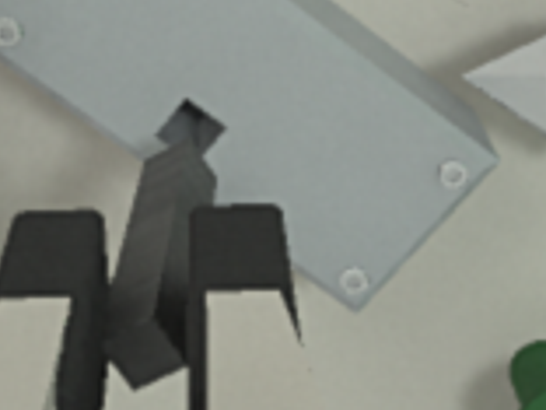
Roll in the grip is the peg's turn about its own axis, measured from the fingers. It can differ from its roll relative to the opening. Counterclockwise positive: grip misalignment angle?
+29.8°

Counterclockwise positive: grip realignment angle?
-29.8°

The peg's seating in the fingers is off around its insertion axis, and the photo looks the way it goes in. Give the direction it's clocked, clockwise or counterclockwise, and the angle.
counterclockwise, 29.8°

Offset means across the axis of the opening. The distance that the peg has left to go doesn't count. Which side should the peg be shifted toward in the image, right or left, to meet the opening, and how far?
Right, 1 mm

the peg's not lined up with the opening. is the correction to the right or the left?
to the right

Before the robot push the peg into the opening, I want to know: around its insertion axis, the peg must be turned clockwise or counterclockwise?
Counterclockwise

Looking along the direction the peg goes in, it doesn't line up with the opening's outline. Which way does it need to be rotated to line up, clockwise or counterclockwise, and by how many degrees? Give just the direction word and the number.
counterclockwise 20.7

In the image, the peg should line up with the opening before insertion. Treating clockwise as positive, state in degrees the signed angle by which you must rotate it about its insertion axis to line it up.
-20.7°

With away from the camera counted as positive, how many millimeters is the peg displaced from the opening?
1 mm

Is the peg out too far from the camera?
Yes

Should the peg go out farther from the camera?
No

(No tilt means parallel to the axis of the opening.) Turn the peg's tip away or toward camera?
away

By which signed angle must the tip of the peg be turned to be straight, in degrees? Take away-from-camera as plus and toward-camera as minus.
+4.2°

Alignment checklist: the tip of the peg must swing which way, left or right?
left
